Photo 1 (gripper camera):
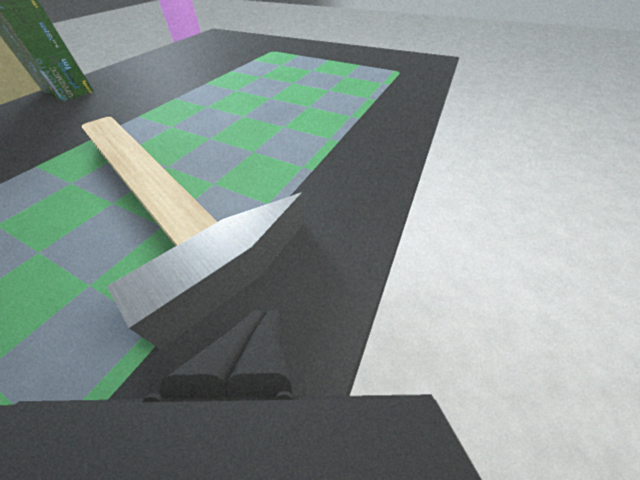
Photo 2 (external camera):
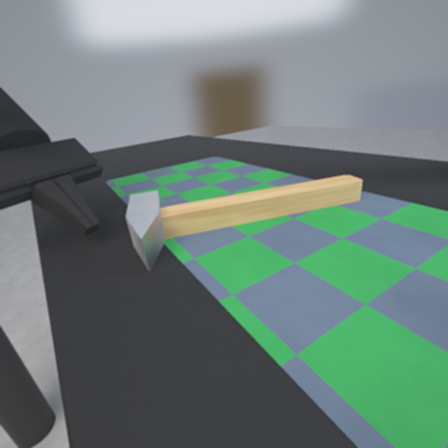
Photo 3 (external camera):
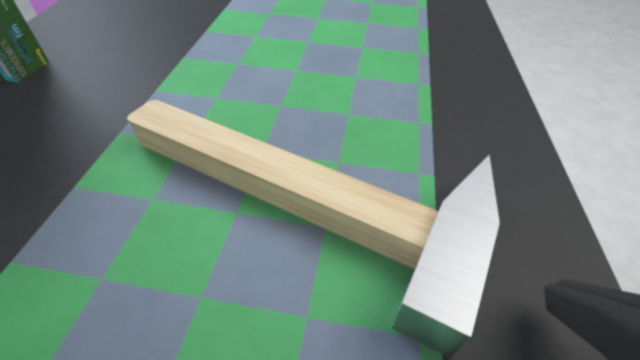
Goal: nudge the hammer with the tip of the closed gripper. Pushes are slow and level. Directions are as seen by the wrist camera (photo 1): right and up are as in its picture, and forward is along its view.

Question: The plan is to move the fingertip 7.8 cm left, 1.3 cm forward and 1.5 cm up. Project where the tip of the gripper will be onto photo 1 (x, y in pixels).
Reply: [129, 287]

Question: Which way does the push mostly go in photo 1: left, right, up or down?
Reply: left

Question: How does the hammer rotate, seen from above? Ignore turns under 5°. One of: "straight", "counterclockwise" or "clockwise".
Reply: clockwise
